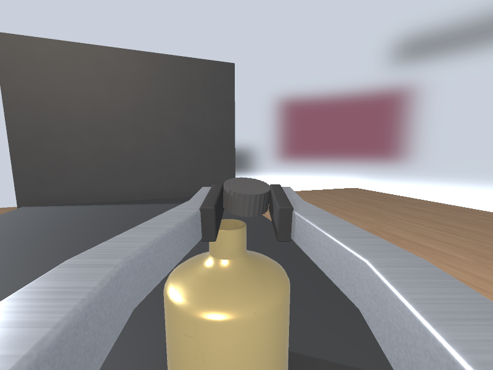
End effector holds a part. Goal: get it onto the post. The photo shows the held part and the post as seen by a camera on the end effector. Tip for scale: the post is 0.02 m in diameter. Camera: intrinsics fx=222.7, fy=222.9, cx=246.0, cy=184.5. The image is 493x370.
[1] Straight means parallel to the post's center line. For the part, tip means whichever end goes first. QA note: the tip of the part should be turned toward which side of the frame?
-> Right
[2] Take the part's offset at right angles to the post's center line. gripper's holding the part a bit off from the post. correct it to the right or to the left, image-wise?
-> to the left
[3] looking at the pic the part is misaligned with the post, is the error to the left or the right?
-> to the right
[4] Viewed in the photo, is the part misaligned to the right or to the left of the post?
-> Right
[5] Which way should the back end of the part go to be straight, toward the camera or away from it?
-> Away from the camera, by 13°.
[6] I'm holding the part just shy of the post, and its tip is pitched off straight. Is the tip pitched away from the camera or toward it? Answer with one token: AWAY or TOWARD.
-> AWAY
